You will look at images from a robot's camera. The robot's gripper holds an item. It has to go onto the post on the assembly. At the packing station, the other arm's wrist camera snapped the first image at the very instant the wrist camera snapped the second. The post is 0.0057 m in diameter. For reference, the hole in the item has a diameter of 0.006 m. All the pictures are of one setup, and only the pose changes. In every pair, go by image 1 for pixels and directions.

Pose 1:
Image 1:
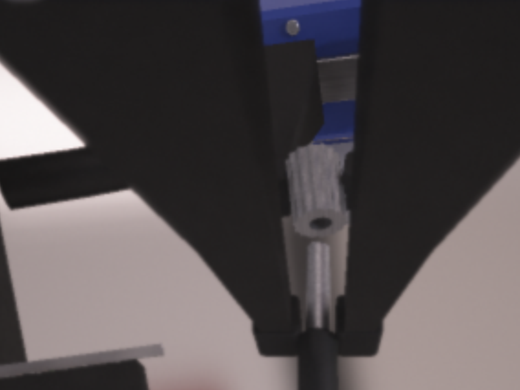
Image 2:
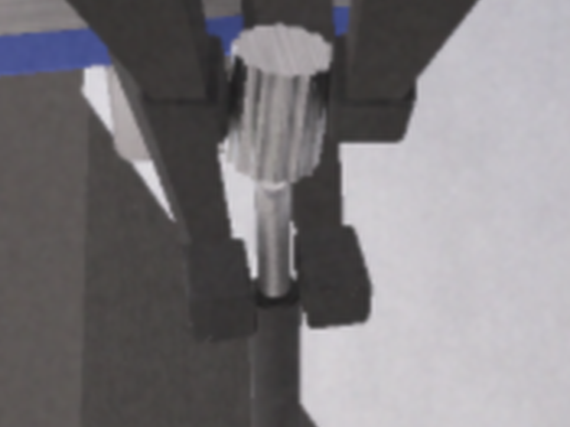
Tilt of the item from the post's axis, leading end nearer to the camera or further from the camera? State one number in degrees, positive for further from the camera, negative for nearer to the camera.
1.3
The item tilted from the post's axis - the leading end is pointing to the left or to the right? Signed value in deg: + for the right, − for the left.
7.0
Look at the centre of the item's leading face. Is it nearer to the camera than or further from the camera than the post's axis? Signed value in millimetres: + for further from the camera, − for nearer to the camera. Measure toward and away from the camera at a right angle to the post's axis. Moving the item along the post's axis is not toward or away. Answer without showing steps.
3.5
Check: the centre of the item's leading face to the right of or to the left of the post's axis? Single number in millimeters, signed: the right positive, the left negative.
0.6

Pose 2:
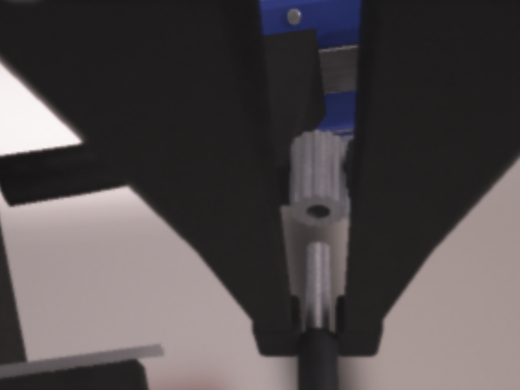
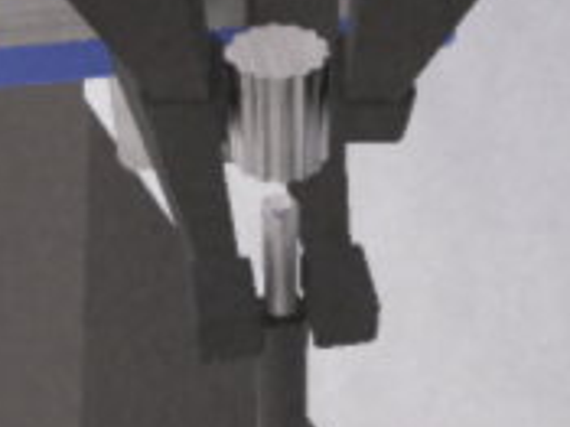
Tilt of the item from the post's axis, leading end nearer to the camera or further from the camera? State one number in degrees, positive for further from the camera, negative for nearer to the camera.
0.0
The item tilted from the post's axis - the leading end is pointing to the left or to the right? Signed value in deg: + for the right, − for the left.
0.0
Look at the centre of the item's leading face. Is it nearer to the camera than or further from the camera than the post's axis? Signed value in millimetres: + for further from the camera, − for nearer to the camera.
0.0
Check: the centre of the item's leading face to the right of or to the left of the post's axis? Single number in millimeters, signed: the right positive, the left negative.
0.0

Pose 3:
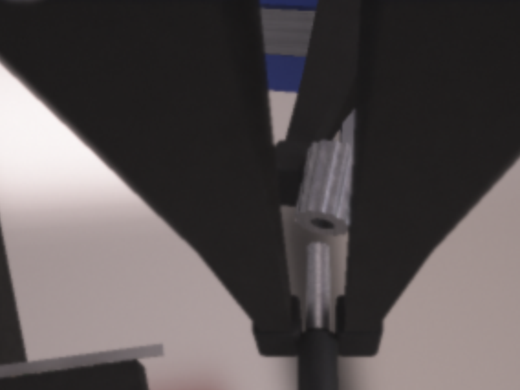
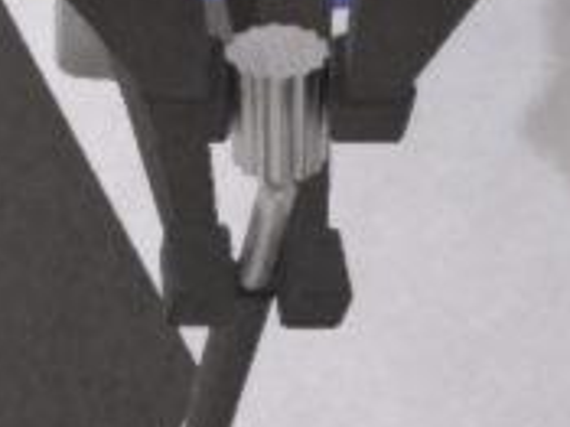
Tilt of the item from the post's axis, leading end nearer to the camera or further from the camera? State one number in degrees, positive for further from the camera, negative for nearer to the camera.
7.9
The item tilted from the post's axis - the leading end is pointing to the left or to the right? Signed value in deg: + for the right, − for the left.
-11.4
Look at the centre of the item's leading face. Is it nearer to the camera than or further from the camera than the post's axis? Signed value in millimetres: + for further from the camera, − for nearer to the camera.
-0.6
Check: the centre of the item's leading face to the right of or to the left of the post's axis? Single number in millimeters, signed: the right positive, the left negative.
1.0
